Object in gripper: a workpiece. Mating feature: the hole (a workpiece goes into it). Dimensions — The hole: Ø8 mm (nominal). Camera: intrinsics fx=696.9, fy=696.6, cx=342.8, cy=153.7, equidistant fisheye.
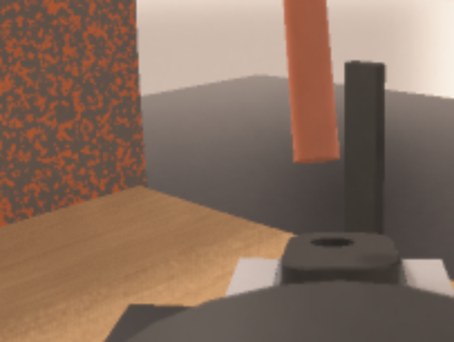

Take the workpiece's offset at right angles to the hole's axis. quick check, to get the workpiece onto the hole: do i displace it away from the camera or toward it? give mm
away from the camera, 3 mm
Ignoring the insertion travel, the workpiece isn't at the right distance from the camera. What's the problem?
It's too close to the camera.
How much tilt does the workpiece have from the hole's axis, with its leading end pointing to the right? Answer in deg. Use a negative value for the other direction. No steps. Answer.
5
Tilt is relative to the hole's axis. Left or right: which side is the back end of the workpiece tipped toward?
Left
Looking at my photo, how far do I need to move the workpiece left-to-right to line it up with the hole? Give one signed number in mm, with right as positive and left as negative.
+3 mm
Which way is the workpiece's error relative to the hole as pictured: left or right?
Left
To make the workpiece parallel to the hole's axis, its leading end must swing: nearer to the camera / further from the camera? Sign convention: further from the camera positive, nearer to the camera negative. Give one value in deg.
10
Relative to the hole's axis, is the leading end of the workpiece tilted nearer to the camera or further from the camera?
Nearer
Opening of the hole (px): (332, 242)
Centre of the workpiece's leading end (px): (317, 160)
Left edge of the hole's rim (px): (310, 242)
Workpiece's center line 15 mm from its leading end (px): (310, 74)
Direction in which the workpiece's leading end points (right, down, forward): [0.08, 0.99, -0.10]
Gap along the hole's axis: 15 mm
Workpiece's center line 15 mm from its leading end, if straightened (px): (317, 72)
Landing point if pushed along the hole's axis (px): (317, 246)
